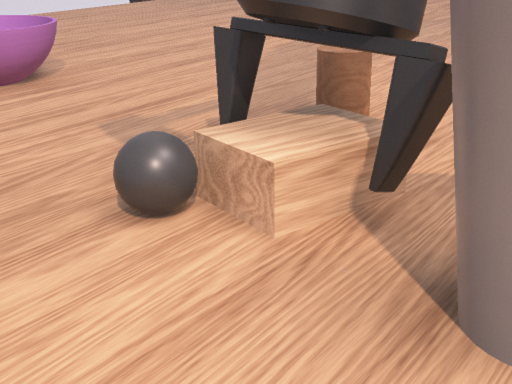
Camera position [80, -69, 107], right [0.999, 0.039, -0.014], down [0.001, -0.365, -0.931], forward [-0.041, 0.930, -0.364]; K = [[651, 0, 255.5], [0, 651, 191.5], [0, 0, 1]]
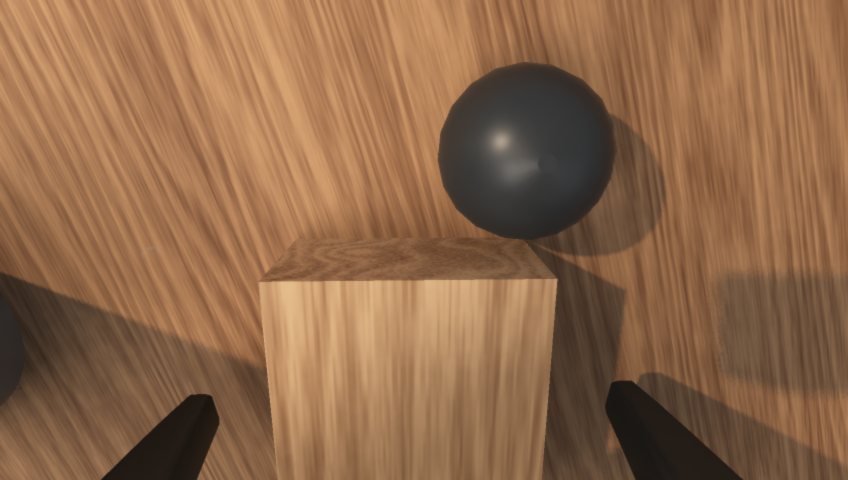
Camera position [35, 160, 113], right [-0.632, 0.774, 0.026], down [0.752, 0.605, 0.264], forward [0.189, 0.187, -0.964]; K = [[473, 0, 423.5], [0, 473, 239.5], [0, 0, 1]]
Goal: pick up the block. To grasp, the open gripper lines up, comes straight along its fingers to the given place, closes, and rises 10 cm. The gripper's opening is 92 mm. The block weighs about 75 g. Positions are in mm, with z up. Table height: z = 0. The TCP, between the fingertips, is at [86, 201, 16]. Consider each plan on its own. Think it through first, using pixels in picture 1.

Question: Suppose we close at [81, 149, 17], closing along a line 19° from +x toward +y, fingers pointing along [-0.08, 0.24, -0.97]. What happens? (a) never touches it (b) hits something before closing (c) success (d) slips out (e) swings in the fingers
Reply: Open fingertips: [159, 220] and [400, 189]
Their height above the table: 17 mm
Way in: clear.
Between the pads: nothing. They close 4 mm to the side of it.
Answer: a

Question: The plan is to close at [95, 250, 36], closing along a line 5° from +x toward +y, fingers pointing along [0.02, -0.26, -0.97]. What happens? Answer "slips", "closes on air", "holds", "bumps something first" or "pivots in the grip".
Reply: Open fingertips: [220, 93] and [405, 89]
Their height above the table: 36 mm
Way in: clear.
Between the pads: nothing. They close 7 mm short of it.
Answer: closes on air

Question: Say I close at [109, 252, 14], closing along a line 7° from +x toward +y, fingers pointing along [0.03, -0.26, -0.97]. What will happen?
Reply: Open fingertips: [249, 136] and [427, 130]
Their height above the table: 14 mm
Way in: clear.
The fingers overlap it by 6 mm from their tips.
They only catch its edge, so the first finger pushes it aside.
Answer: A finger catches its edge, and pushes it aside.
